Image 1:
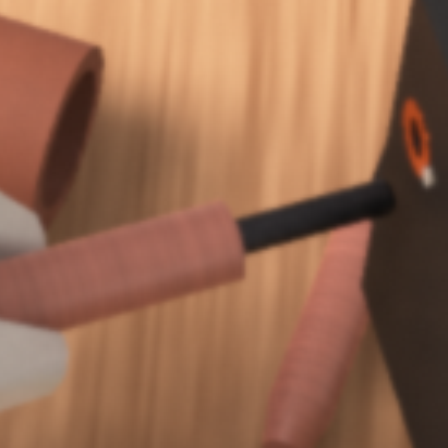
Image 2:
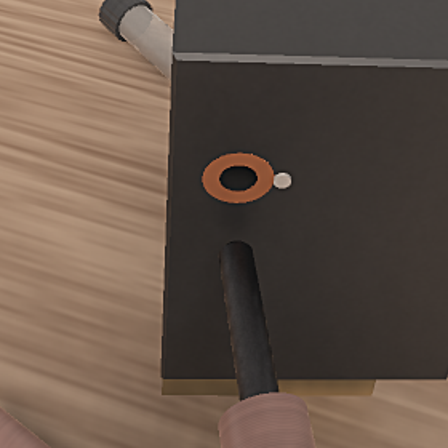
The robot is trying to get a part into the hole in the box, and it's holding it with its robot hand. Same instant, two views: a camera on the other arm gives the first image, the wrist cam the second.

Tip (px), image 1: (390, 194)
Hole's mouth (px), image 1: (416, 137)
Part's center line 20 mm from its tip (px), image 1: (212, 244)
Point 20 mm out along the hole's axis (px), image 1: (227, 168)
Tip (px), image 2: (234, 248)
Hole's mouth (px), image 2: (238, 178)
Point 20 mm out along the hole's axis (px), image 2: (245, 363)
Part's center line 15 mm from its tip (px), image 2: (257, 385)
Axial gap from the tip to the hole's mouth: 2 mm
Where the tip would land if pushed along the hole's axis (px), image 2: (234, 234)
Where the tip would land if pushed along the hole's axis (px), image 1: (406, 192)
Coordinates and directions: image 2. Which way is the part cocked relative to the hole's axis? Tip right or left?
Left
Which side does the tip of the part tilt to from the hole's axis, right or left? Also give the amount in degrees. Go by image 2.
7 degrees left
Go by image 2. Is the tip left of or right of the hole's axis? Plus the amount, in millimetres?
1 mm left
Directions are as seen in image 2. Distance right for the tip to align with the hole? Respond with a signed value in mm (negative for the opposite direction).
+1
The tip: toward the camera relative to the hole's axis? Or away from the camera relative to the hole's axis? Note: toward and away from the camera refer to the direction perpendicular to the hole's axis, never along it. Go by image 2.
Away
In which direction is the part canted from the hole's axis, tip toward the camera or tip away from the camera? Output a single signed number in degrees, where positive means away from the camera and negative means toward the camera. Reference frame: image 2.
-1
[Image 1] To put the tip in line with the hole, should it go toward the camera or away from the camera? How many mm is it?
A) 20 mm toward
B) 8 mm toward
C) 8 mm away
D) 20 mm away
B
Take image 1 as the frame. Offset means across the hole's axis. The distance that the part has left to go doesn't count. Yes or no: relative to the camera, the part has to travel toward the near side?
Yes
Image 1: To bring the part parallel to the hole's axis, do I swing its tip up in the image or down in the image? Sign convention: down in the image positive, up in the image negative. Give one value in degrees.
+6
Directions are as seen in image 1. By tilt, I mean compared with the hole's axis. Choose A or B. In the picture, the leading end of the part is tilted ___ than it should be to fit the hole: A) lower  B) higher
B
